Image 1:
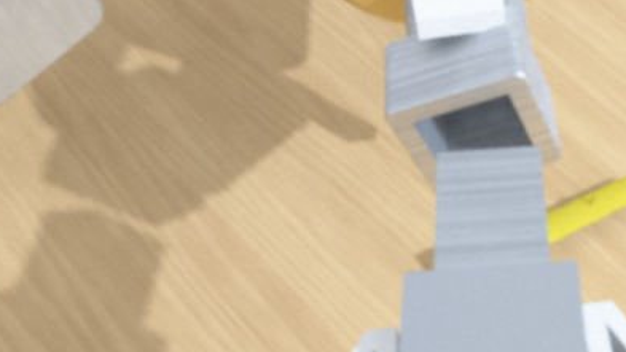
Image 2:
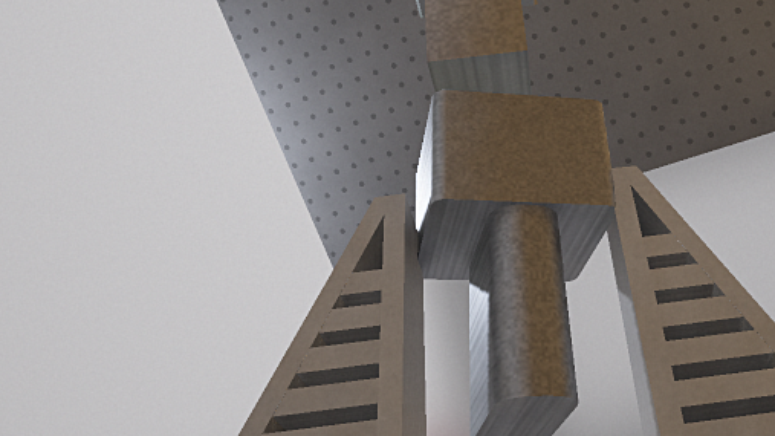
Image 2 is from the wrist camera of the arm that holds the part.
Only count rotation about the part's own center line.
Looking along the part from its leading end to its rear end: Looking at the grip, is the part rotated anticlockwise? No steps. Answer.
Yes
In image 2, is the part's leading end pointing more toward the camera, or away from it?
Away
